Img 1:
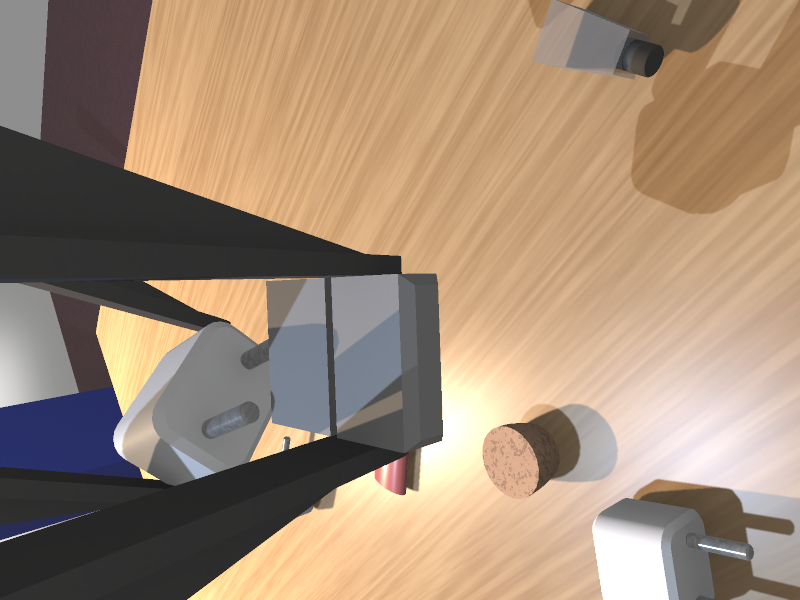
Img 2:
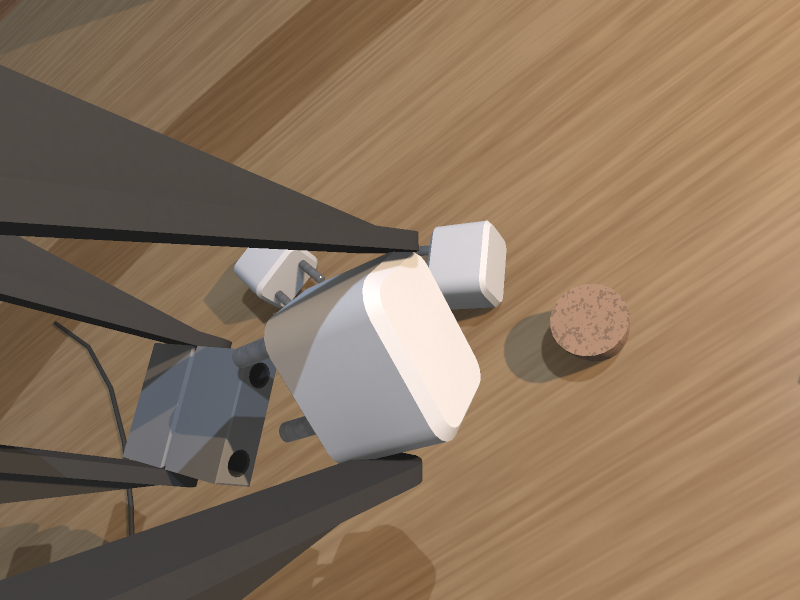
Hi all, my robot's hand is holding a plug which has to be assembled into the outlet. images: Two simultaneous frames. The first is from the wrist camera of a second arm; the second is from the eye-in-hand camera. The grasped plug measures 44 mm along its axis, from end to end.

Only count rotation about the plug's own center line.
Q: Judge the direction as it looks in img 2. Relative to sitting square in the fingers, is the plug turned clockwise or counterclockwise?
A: counterclockwise

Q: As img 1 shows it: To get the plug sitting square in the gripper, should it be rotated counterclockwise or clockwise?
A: counterclockwise
